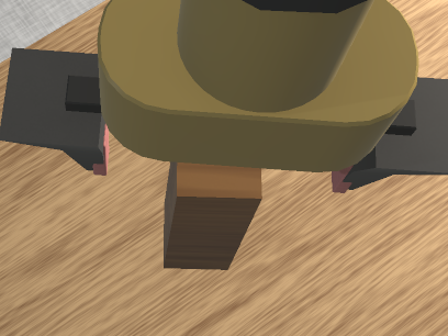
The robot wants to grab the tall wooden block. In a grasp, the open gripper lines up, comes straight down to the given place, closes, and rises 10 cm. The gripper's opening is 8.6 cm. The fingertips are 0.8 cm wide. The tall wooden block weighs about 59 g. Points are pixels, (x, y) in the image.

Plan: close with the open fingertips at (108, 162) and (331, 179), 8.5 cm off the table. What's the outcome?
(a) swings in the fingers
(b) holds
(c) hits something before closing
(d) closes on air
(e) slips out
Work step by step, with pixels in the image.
Way in: clear.
The fingers overlap it by 1.2 cm from their tips.
Width at the pads: 3.0 cm
Once gripped, the pads press on it head-on.
Weight: about 59 g
Center of mass: (205, 201), 0.1 cm horizontally from the middle of where it's gripped
The pads can hold that.
Answer: b
